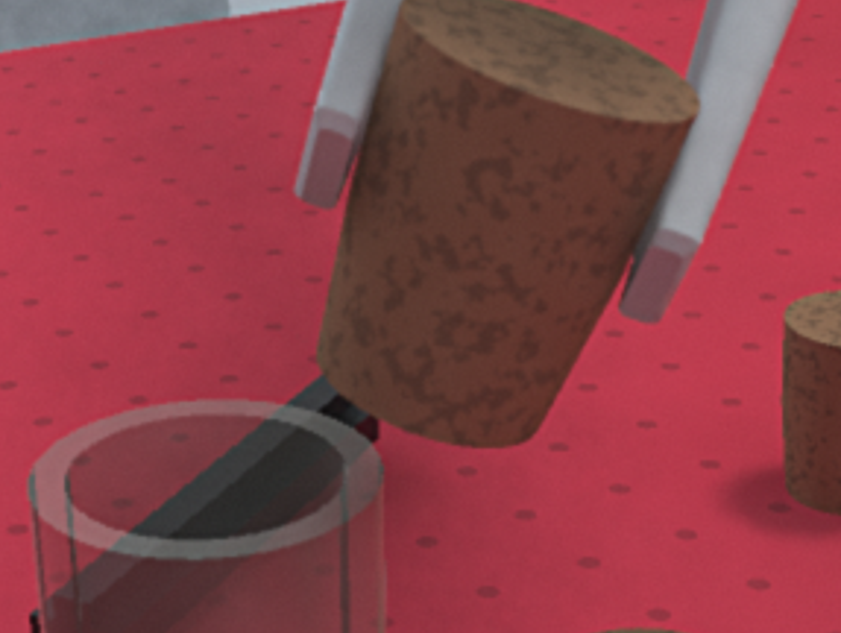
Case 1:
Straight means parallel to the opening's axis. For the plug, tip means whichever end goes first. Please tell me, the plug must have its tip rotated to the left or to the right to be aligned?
To the right.
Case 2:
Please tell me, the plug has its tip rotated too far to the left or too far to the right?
Too far to the left.
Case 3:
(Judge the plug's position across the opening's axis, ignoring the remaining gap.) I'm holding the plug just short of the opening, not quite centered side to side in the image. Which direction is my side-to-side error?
Rightward.
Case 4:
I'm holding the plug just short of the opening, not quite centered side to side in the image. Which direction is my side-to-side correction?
Leftward.
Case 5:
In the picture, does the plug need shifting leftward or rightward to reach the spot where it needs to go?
It needs shifting leftward.
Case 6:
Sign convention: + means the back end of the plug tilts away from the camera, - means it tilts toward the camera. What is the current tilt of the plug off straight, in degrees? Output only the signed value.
-3
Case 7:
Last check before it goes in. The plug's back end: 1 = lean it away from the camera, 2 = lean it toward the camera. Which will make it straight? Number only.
1
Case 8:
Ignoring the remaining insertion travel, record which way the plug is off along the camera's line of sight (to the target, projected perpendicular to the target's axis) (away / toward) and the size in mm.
Away, 5.6 mm
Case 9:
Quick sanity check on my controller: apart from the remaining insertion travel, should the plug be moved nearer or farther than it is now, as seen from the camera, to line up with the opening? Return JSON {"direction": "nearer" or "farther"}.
{"direction": "nearer"}
